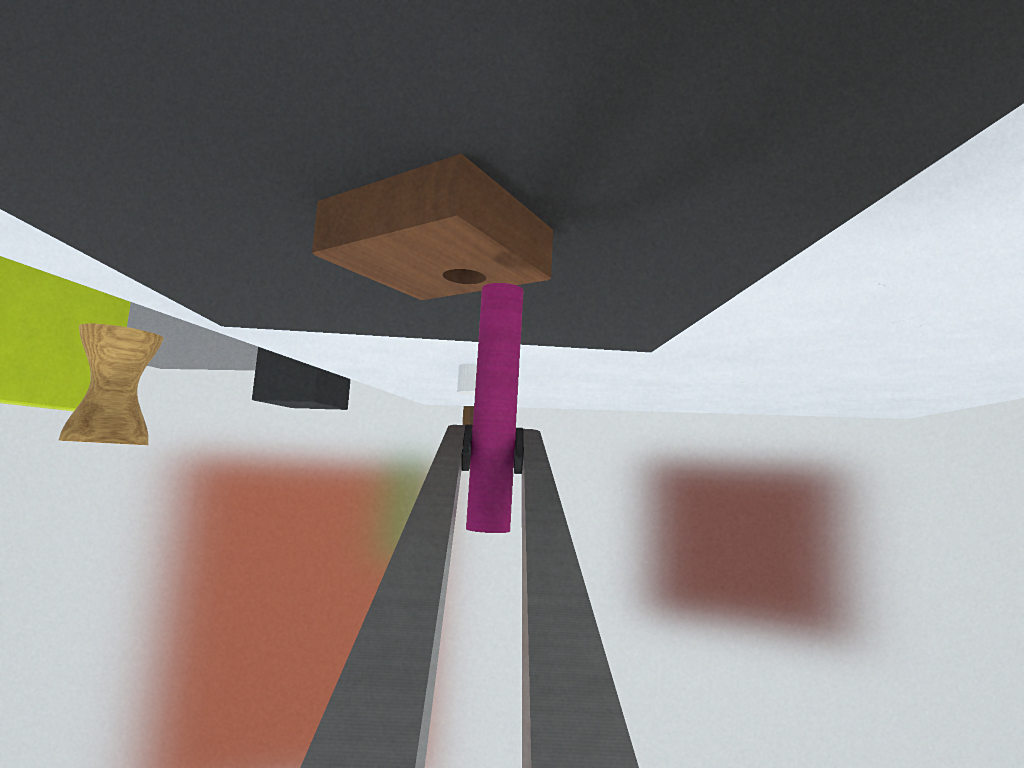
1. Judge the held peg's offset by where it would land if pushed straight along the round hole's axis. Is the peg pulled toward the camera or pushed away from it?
pulled

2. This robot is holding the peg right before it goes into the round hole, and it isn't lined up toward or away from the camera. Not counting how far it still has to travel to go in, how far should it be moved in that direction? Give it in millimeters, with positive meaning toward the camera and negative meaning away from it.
-20 mm

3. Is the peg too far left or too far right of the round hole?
right

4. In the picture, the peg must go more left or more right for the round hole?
More left

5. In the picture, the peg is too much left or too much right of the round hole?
Too much right
